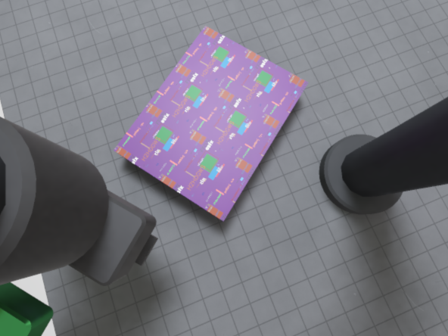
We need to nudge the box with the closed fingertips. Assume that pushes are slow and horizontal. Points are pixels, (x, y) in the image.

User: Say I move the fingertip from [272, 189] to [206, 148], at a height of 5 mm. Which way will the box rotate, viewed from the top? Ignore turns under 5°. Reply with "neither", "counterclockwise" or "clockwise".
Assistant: clockwise
